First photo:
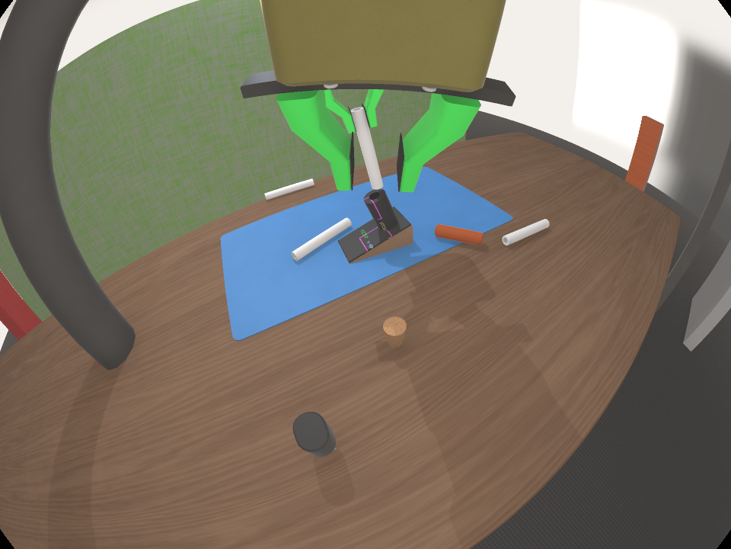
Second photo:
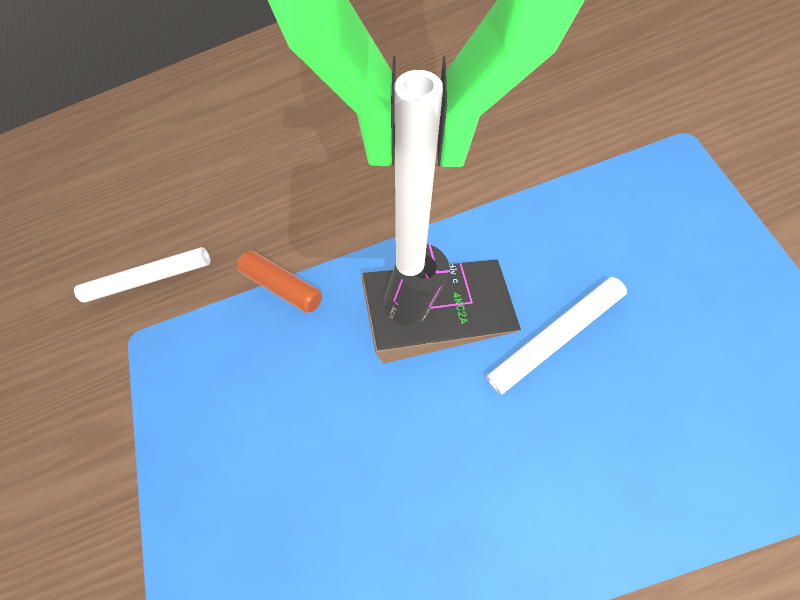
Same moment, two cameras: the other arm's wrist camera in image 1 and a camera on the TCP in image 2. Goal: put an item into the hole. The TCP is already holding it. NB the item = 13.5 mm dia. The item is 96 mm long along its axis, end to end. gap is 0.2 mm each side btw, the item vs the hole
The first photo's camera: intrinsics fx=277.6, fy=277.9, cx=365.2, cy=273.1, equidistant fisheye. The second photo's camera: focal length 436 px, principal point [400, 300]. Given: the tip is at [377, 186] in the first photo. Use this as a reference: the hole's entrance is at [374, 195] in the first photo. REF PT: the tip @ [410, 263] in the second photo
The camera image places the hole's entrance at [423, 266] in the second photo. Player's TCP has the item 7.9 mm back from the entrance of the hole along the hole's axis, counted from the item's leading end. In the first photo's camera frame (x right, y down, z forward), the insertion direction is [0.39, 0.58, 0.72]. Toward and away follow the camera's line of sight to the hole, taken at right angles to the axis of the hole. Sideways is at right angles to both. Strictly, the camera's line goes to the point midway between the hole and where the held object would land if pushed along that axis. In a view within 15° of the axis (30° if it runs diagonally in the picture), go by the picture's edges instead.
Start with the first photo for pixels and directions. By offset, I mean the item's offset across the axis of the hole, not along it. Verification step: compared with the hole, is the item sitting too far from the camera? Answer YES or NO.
YES
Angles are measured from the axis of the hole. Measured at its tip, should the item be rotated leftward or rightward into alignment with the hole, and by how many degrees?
Rightward, 9°
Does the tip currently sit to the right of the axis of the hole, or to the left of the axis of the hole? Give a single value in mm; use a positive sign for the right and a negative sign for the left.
8.3
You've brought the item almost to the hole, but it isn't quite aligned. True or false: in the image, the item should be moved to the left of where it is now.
True
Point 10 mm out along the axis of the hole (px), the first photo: [371, 189]
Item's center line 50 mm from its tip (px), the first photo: [367, 148]
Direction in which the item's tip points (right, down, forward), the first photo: [0.23, 0.62, 0.75]
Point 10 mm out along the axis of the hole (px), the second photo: [427, 256]
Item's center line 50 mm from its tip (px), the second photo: [413, 193]
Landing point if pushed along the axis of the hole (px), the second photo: [407, 271]
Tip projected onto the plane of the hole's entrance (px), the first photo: [380, 191]
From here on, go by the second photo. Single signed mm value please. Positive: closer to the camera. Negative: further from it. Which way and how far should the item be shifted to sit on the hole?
-6.3
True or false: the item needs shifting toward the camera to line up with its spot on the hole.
False
